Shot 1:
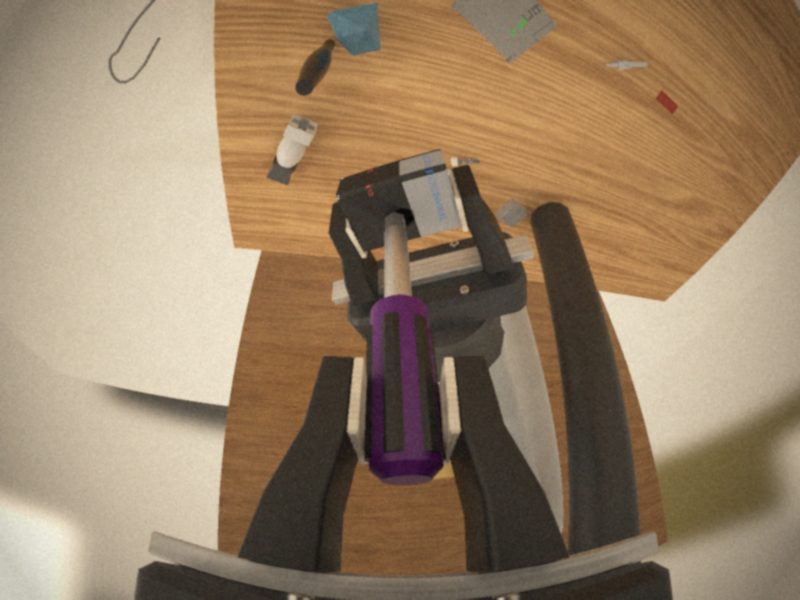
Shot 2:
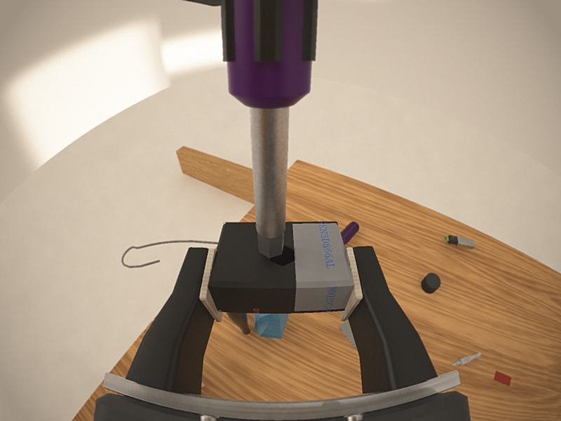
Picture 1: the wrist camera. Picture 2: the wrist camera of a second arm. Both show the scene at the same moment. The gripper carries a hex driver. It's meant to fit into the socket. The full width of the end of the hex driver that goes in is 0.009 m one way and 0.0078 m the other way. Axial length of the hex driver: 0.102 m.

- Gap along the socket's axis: 1.7 mm
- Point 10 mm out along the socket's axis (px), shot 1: [404, 230]
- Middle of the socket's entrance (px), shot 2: [282, 254]
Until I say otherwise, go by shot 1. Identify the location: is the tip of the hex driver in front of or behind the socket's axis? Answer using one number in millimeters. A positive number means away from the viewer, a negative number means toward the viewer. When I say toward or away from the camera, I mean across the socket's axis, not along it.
0.2
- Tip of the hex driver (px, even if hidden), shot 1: [395, 220]
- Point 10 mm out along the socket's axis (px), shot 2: [282, 232]
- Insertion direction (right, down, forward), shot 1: [-0.01, -0.72, 0.70]
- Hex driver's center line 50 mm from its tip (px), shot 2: [269, 94]
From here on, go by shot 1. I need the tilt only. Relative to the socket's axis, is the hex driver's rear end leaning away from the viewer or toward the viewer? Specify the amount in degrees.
Away, 2°
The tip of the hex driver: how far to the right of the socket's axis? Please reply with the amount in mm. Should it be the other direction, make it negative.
-3.8
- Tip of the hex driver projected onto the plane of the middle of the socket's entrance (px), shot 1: [395, 217]
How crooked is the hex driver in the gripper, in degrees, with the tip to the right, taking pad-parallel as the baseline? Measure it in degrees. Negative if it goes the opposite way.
-2
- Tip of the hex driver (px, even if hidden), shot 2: [271, 249]
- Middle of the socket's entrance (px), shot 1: [404, 217]
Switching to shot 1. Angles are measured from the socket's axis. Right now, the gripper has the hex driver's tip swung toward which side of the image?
Left
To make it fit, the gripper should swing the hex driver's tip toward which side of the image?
Right
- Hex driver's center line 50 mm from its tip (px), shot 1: [399, 311]
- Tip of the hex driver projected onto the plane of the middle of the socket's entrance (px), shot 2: [271, 252]
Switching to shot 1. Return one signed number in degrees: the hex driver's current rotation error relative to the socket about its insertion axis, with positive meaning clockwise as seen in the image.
7
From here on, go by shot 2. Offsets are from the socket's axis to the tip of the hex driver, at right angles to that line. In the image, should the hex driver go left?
No
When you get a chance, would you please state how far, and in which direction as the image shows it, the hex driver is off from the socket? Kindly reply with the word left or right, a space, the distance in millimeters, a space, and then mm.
left 3.7 mm
